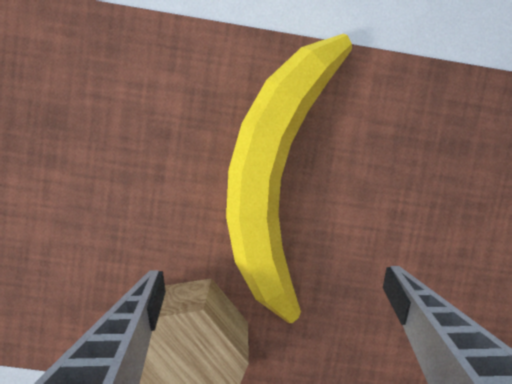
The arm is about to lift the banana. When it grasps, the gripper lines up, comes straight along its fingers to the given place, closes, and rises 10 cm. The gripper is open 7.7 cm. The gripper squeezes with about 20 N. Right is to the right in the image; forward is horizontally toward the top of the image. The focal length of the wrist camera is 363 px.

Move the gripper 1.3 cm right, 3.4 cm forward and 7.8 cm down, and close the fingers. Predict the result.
It's held firmly, and lifts cleanly.
